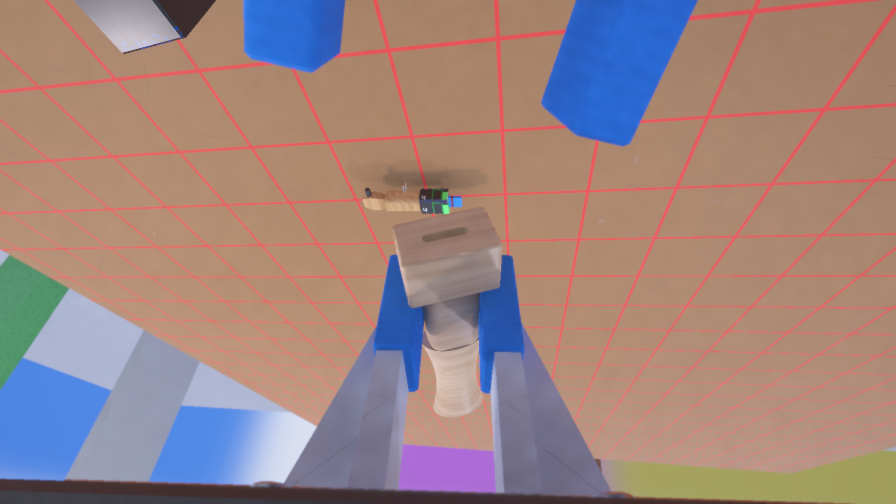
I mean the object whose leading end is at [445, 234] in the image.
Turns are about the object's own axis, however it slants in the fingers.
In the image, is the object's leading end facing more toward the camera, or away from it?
Toward
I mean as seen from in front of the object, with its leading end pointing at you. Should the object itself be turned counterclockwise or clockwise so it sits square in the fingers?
Clockwise
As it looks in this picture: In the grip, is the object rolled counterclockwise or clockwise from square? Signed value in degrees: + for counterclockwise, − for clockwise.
16
